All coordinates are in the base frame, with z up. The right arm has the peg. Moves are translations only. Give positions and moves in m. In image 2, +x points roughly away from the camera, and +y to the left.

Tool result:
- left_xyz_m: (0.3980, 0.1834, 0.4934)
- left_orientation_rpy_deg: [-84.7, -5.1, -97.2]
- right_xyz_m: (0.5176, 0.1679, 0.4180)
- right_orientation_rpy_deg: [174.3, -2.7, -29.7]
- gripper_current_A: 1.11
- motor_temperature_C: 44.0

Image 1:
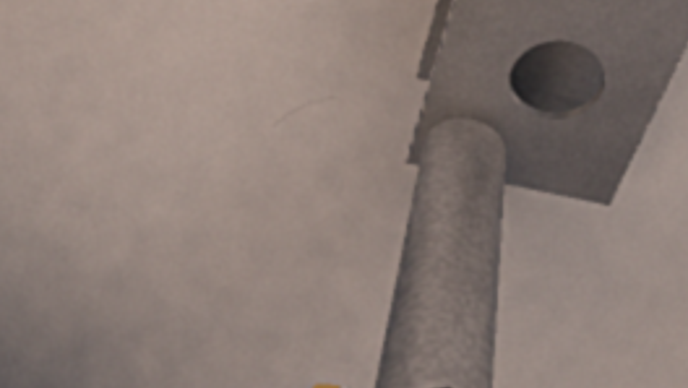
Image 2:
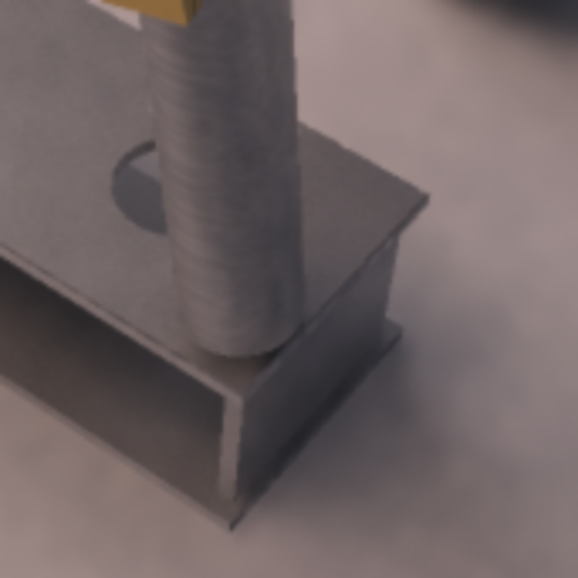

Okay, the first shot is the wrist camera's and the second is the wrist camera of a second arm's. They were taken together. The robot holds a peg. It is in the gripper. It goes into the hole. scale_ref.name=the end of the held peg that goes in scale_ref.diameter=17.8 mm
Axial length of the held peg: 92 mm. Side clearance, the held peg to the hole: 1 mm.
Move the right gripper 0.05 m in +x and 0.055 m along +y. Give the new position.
(0.5676, 0.2229, 0.4180)
